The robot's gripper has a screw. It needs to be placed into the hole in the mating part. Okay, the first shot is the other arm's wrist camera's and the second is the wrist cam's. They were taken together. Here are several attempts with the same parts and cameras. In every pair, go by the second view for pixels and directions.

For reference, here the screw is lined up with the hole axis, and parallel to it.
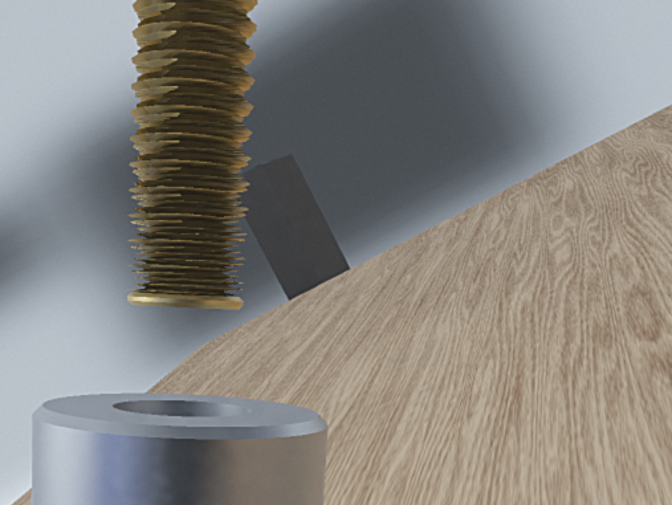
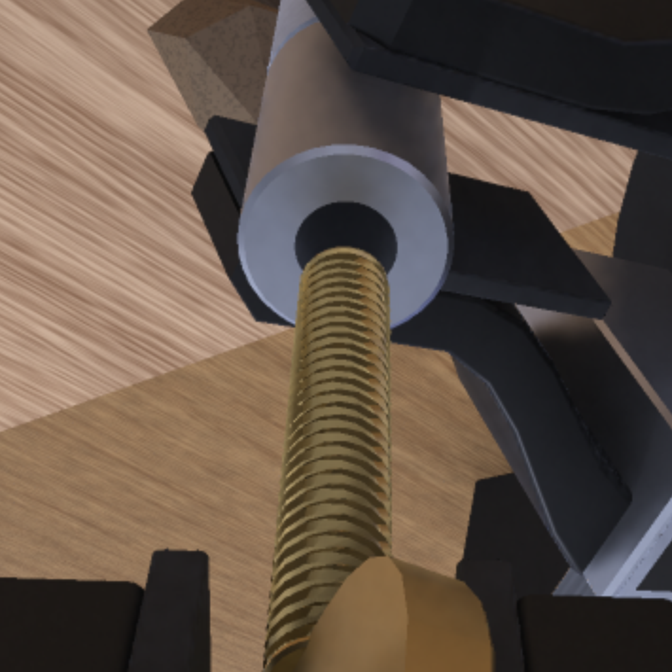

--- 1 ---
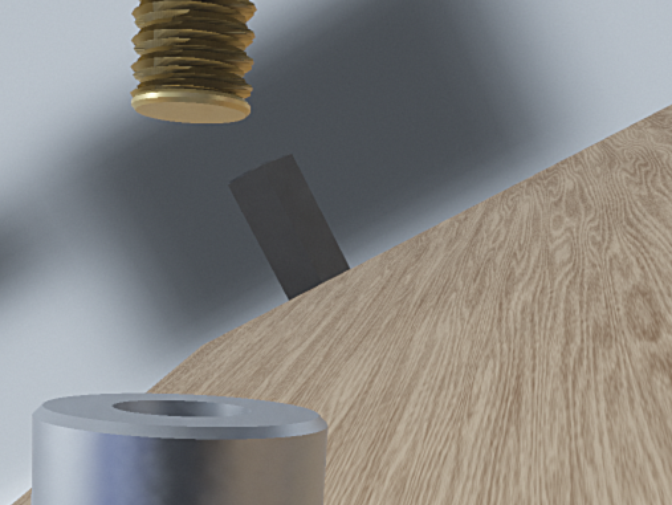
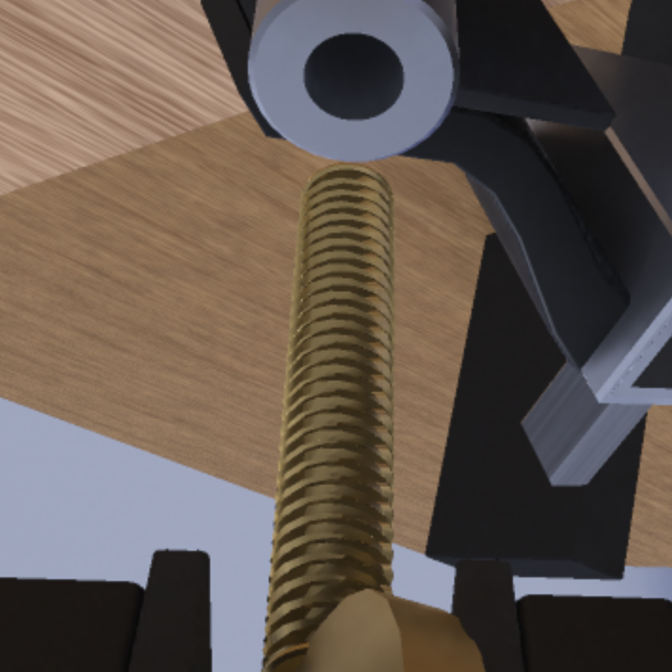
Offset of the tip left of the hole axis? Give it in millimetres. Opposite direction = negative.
0.1
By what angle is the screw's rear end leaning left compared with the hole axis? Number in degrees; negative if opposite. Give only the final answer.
0

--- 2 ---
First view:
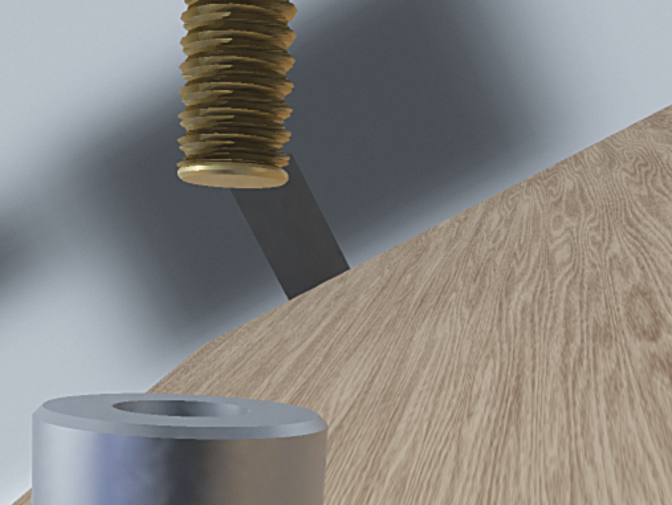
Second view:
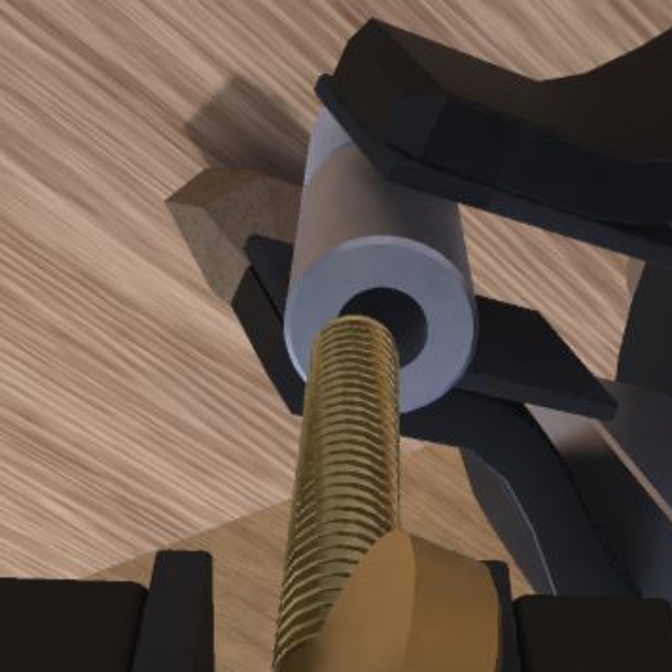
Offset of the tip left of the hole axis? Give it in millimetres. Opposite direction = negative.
1.6
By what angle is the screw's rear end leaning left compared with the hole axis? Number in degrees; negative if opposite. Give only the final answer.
1

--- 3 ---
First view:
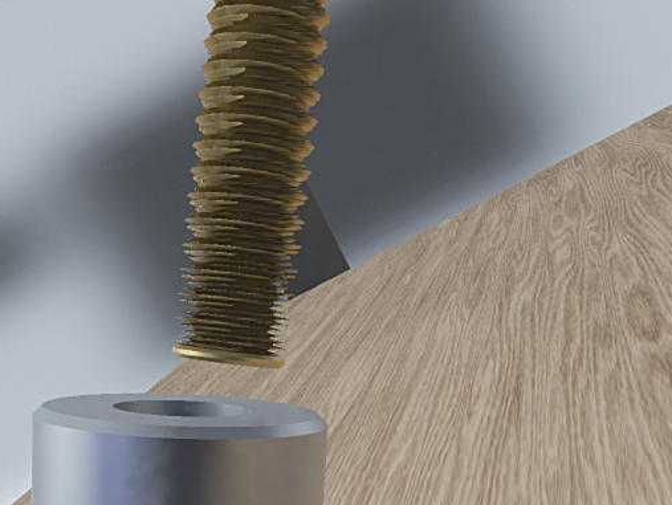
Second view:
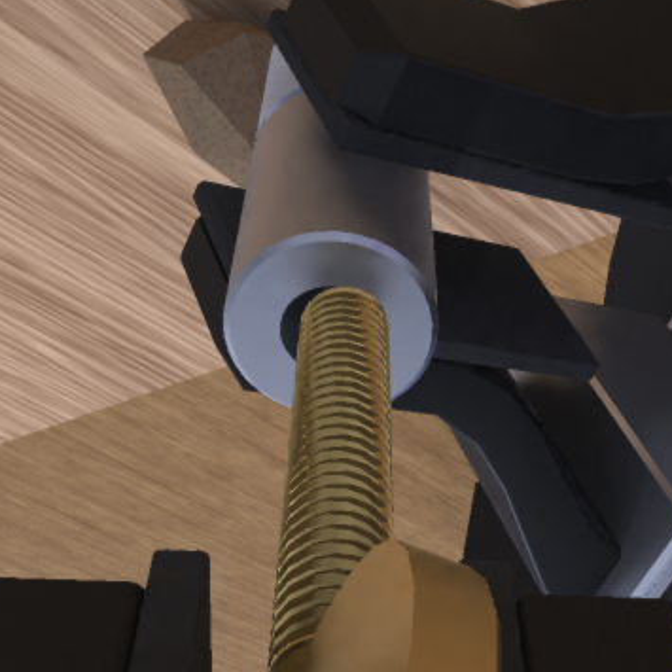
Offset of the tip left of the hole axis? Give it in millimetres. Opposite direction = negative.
-0.8
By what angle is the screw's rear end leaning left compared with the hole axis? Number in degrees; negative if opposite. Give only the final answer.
0
